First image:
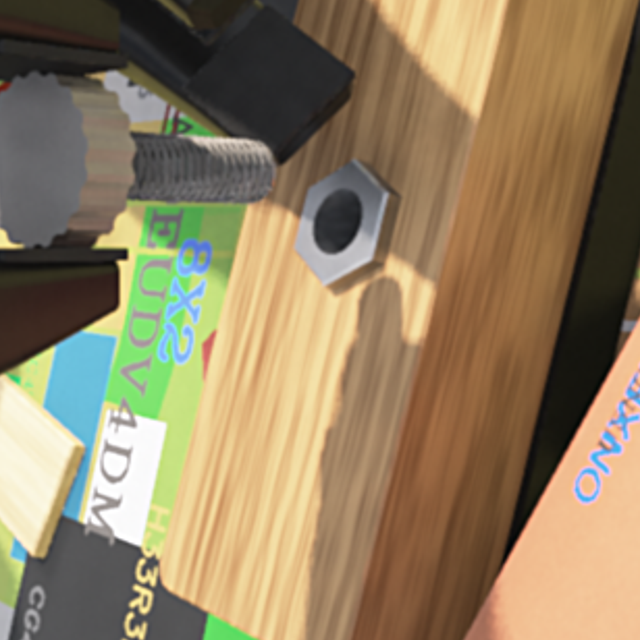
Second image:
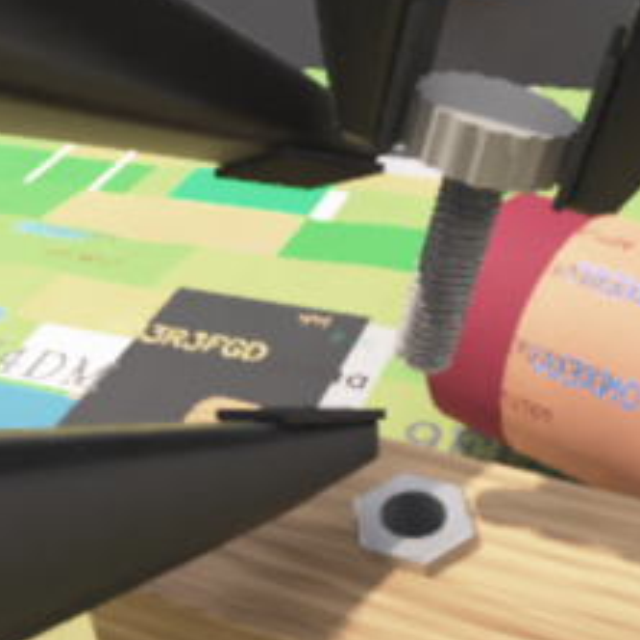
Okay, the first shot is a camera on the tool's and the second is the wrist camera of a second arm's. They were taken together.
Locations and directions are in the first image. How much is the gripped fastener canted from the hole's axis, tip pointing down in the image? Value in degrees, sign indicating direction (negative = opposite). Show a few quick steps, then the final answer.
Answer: Tip at [253, 172]
30 mm back along its center line: [64, 162]
If it were straight, that would be at [49, 102]
The difference has a component of 51.5 px down in the image
At about 9.1 px/mm, that's 51.5 / 9.1 = 5.7 mm
Its back end leans asin(5.7 / 30) = 11° that way, so its tip points up in the image
Answer: -11
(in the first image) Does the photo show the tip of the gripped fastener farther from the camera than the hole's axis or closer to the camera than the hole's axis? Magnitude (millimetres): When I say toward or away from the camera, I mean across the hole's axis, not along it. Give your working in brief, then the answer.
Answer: The first image: tip at [253, 172], hole at [337, 221]
The second image: tip at [420, 357], hole at [413, 514]
Let g be the gap along the axis, d the offset away from the first image's camera, and s the offset downward in the first image
s ≈ -2.5 mm
In the first image it looks 11.6 mm out along the axis: 0.75 g + 0.66 d + 0.01 s = 11.6
In the second image it looks 20.3 mm out along the axis: 0.71 g - 0.6 d - 0.36 s = 20.3
Solving: g = 21.5 mm, d = -6.9 mm
Answer: Closer, 6.9 mm
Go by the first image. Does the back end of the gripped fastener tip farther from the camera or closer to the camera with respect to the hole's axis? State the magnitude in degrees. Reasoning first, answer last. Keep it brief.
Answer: If it were straight, the gripped fastener would be seen about 53° from end-on
It's seen about 43° from end-on
Its back end leans 53 - 43 = 10° closer to the camera, so its tip points farther from the camera
Answer: Closer, 10°
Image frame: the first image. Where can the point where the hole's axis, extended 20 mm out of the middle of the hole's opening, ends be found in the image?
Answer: [224, 184]
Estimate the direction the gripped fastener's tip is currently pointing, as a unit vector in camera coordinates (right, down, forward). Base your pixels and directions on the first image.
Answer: [0.79, -0.02, 0.62]
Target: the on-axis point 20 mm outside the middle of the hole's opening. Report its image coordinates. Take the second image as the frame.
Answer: [411, 400]
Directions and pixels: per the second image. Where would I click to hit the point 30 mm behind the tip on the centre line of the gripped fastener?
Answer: [486, 141]
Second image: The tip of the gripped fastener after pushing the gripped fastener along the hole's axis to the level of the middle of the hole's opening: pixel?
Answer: [421, 478]
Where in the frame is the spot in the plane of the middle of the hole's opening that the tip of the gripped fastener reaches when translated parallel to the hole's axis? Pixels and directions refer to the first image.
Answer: [376, 214]
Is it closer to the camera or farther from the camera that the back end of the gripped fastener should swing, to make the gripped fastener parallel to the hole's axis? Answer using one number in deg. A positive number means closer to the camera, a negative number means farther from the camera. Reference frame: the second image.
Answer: 4
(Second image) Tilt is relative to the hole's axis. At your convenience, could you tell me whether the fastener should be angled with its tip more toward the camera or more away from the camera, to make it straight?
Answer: Away
